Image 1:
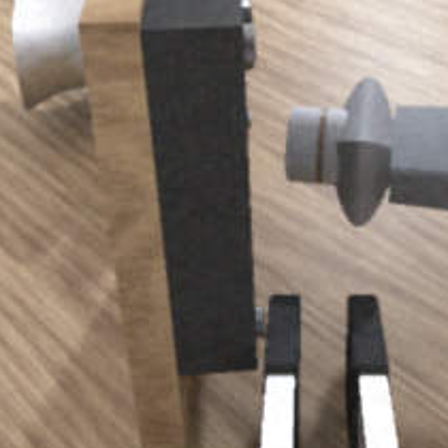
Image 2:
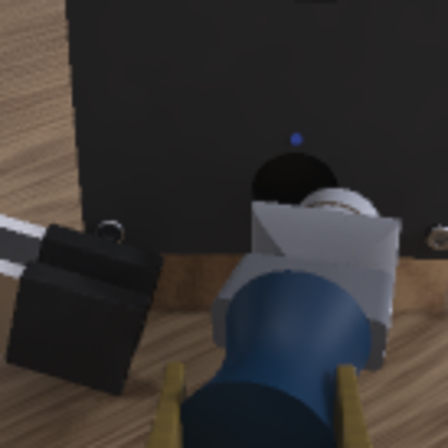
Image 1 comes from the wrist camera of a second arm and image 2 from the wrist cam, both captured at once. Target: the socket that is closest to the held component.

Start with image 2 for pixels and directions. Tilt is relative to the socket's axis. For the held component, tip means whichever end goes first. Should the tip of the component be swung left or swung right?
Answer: It should be swung left.
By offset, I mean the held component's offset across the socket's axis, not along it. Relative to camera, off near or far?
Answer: Far
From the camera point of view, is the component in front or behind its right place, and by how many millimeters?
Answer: Behind, 2.9 mm
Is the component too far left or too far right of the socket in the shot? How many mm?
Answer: Right, 7.5 mm
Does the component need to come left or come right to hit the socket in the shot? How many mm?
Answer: Left, 7.5 mm
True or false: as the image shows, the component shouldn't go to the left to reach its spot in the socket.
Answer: False
